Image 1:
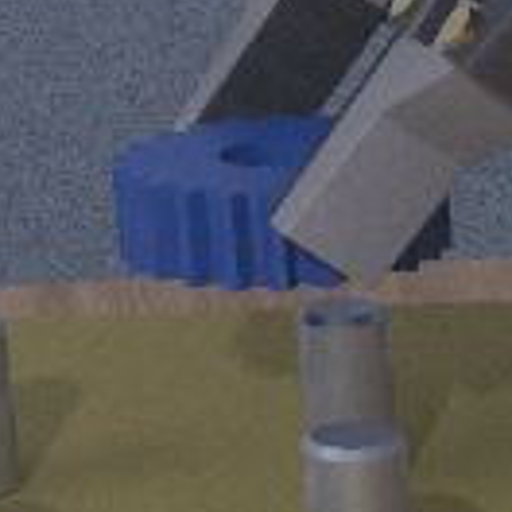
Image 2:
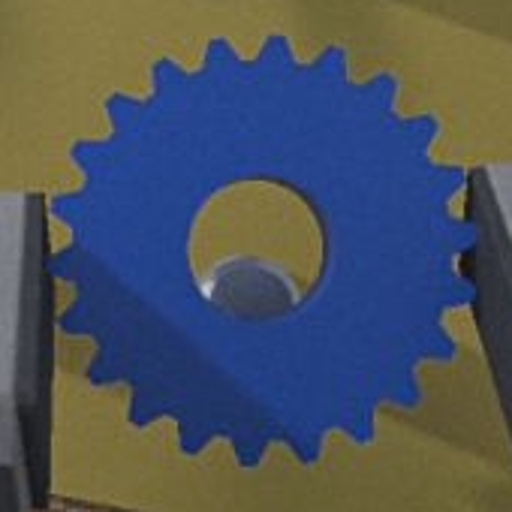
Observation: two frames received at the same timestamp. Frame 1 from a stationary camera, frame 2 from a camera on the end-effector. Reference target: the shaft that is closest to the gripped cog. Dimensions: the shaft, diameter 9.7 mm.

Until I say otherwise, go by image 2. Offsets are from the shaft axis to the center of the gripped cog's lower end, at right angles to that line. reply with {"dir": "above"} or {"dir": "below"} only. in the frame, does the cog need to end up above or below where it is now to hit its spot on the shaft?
{"dir": "below"}
